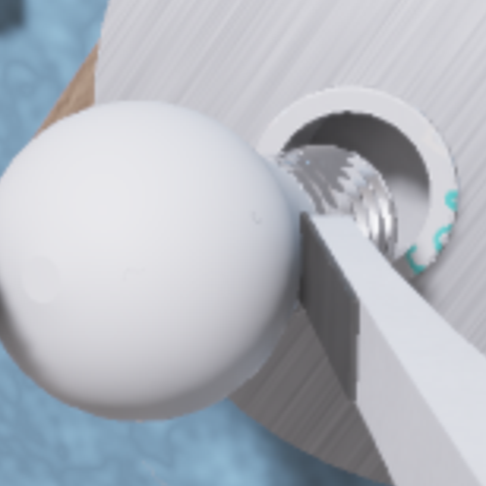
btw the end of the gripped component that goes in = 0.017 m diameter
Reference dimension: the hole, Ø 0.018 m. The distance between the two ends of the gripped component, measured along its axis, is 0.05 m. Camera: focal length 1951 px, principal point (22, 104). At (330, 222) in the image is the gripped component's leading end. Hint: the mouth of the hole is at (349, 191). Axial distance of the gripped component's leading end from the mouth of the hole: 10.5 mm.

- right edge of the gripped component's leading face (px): (395, 228)
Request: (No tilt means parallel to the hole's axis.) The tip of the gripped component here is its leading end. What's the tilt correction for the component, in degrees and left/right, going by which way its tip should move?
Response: 18° left
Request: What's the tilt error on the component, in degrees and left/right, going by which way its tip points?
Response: 18° right
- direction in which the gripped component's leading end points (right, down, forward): [0.62, -0.05, 0.78]
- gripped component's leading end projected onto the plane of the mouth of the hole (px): (349, 211)
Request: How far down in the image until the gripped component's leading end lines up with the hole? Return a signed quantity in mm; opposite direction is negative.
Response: -2.2
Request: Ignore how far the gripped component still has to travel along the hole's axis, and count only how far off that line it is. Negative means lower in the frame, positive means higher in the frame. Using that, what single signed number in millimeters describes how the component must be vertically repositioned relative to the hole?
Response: +2.2 mm
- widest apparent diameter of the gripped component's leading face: 145 px
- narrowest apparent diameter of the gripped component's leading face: 126 px
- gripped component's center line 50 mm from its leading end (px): (42, 279)
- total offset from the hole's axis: 2.2 mm
